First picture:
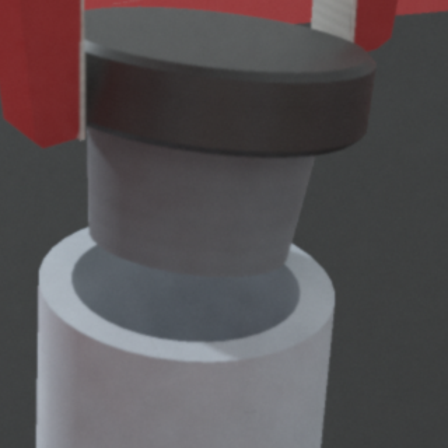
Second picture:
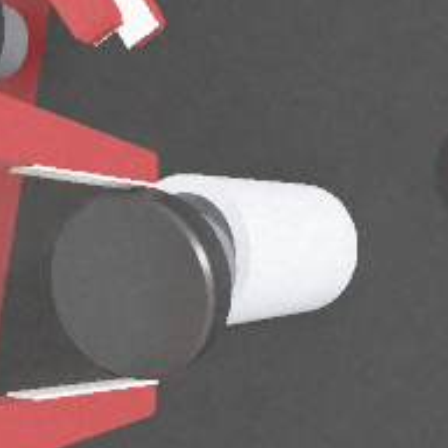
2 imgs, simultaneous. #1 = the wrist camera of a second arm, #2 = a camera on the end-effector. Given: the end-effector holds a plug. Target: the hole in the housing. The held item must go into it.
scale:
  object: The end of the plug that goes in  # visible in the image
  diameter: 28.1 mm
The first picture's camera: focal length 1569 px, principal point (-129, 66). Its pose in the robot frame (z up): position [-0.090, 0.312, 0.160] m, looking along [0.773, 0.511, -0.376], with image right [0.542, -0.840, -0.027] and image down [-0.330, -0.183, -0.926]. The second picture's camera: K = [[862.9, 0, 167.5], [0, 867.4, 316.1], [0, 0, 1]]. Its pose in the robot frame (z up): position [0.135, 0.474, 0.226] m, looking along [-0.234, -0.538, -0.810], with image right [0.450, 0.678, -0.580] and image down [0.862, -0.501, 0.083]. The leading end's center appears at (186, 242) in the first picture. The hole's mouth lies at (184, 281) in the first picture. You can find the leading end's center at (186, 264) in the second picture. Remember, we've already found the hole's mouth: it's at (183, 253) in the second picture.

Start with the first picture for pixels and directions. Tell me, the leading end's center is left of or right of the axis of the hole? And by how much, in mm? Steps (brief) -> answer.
Leading end at (186, 242), hole at (184, 281)
Gap along the axis ≈ 3.5 mm
Pushed straight in, it lands at (185, 266)
Its miss has a component of 0.3 px right
Scale that way ≈ 8.01 px/mm
Offset = 0.3 / 8.01 = 0.0 mm
=> 0.0 mm
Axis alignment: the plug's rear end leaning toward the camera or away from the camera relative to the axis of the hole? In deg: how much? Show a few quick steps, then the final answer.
If it were straight, the plug would be seen about 62° from end-on
It's seen about 72° from end-on
Its rear end leans 72 - 62 = 10° away from the camera, so its leading end points toward the camera
=> Away, 10°
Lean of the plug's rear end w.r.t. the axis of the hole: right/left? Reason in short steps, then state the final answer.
Leading end at (186, 242)
20 mm back along its center line: (205, 90)
If it were straight, that would be at (194, 98)
The difference has a component of 10.6 px right
At about 8.24 px/mm, that's 10.6 / 8.24 = 1.3 mm
Its rear end leans asin(1.3 / 20) = 4° that way, so its leading end points left
=> Right
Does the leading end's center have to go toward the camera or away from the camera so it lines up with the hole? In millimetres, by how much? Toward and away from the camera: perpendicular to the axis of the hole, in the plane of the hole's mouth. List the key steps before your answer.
The first picture: leading end at (186, 242), hole at (184, 281)
The second picture: leading end at (186, 264), hole at (183, 253)
Let g be the gap along the axis, d the offset away from the first picture's camera, and s the offset to the right in the first picture
s ≈ 0.0 mm
In the first picture it looks 5.1 mm out along the axis: 0.87 g + 0.49 d = 5.1
In the second picture it looks -0.7 mm out along the axis: 0.57 g - 0.64 d + 0.51 s = -0.7
Solving: g = 3.5 mm, d = 4.2 mm
=> Toward, 4.2 mm
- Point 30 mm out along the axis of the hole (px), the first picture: (196, 61)
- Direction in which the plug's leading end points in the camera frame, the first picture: [-0.07, 0.97, 0.22]
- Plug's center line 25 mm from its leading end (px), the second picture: (130, 288)
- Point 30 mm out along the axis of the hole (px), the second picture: (101, 256)
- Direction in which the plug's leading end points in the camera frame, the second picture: [0.48, -0.24, 0.84]
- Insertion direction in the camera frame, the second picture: [0.58, -0.08, 0.81]
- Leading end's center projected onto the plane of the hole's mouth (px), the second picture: (195, 264)
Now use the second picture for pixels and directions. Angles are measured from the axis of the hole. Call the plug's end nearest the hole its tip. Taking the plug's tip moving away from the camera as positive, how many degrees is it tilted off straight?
6°
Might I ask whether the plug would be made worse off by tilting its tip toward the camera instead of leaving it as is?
No
